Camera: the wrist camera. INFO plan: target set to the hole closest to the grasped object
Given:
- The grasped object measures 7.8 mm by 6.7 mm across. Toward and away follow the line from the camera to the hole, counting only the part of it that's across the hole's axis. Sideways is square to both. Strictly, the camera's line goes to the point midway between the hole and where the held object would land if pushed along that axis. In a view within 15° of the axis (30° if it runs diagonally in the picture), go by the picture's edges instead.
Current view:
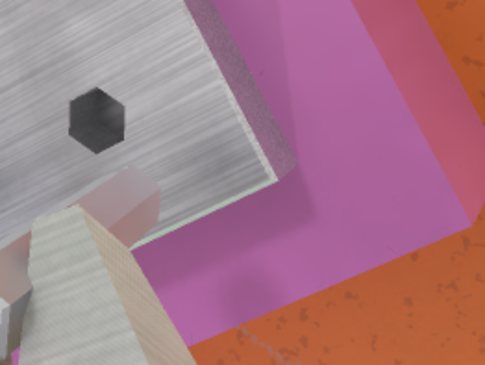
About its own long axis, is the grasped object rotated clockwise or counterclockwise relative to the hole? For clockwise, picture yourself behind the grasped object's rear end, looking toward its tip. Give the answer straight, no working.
clockwise

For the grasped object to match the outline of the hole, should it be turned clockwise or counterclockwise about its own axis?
counterclockwise

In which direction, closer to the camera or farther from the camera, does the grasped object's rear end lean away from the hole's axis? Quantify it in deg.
closer, 7.0°

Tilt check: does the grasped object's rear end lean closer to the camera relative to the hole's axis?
yes

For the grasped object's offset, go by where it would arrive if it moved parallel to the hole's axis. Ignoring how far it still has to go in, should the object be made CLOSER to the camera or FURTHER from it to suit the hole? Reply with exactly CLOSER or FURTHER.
FURTHER

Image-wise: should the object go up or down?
Up

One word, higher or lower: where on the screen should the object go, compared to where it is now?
higher

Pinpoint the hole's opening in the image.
[96, 120]

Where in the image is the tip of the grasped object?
[129, 199]

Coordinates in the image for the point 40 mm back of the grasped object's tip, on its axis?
[11, 288]

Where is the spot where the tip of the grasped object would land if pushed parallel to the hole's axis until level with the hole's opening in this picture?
[171, 172]

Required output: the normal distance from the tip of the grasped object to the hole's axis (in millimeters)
10.7 mm
